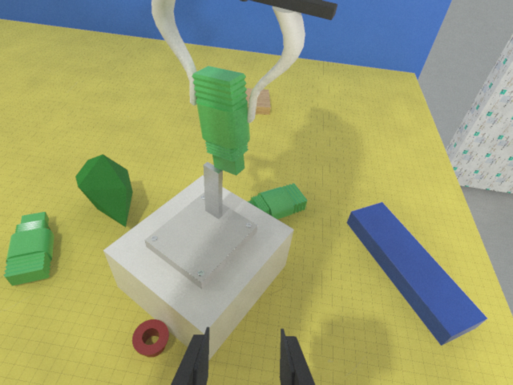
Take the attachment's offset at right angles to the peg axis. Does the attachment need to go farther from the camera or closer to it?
Farther from the camera, by 2.0 mm.

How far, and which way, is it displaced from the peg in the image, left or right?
12.9 mm right

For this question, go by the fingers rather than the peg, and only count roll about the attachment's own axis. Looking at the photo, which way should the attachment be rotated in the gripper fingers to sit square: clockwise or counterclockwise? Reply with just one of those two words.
counterclockwise

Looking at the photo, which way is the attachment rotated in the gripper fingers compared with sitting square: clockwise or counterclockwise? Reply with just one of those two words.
clockwise

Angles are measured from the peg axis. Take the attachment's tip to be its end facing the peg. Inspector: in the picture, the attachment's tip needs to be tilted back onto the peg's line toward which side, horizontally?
Left

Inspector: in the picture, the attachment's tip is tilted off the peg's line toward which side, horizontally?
Right

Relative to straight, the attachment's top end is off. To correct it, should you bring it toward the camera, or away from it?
toward
